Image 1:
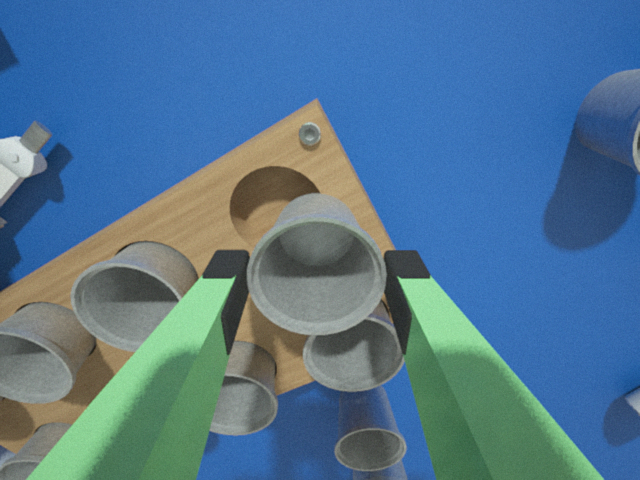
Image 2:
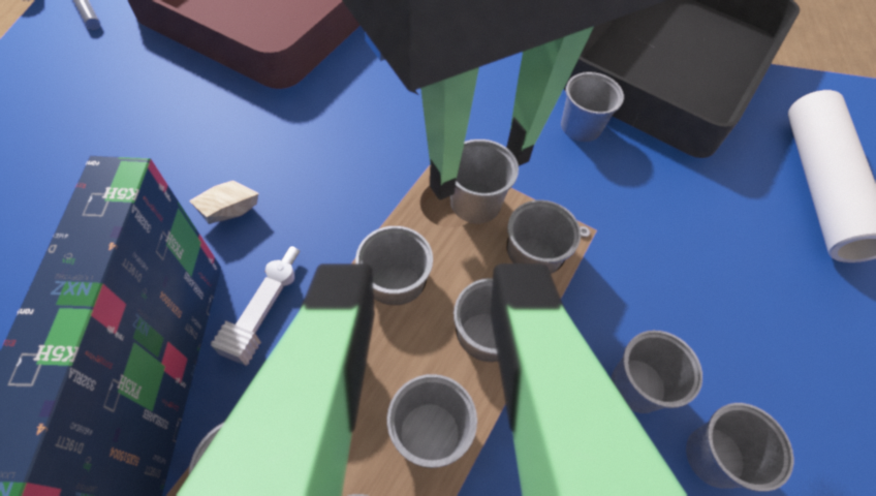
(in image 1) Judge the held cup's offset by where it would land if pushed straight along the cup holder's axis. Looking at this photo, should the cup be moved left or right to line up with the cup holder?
It should be moved left.
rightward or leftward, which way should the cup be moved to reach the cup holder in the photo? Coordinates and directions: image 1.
leftward
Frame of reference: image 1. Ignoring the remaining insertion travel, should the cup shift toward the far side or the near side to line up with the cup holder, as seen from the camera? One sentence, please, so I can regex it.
It should shift toward the near side.
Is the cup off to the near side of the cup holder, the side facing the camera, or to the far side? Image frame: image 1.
far
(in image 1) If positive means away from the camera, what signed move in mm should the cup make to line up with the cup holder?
-4.6 mm
